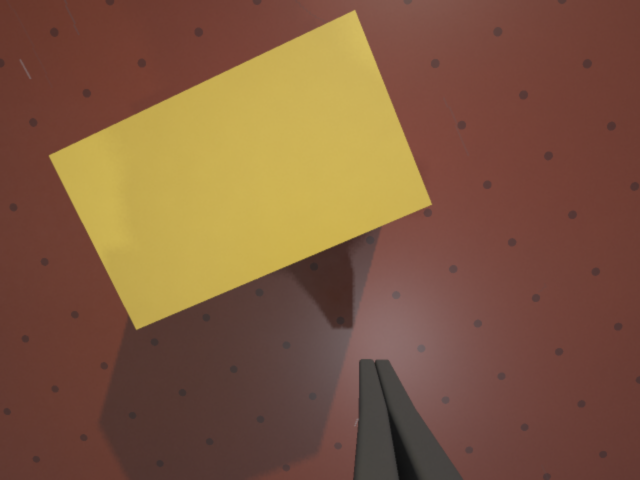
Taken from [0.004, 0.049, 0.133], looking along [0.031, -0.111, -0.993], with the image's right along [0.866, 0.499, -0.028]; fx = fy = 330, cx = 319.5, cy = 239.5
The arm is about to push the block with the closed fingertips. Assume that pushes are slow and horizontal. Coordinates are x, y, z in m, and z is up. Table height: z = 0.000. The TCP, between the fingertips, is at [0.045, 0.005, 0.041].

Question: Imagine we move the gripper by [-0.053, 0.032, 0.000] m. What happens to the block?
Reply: It slides along with almost no turn.

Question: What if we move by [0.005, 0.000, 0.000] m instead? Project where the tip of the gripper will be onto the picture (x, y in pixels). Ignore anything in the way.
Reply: [389, 406]

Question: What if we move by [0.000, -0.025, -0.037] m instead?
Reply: [330, 394]
